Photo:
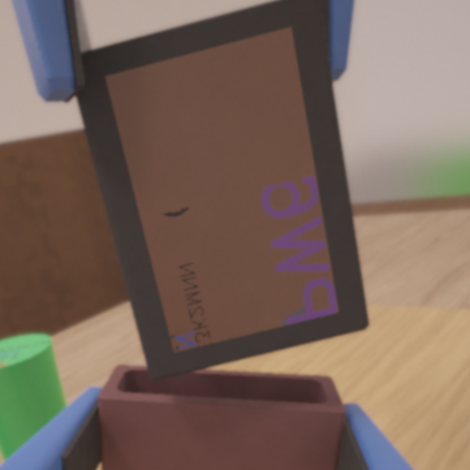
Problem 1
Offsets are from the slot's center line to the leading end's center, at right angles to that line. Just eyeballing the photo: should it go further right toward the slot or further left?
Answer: It should go further left.
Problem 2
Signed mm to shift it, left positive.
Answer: 7.3 mm
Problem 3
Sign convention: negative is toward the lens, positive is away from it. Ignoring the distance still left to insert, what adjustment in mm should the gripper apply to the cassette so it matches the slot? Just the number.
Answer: 9.2
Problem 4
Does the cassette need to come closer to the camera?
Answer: No.
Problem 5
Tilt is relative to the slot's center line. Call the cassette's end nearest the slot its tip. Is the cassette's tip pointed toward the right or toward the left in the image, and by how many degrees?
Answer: Toward the right, 15.7°
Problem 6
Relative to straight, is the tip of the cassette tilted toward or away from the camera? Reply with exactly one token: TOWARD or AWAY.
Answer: TOWARD
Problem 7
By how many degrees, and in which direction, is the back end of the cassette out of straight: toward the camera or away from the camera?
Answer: 6.3°, away from the camera
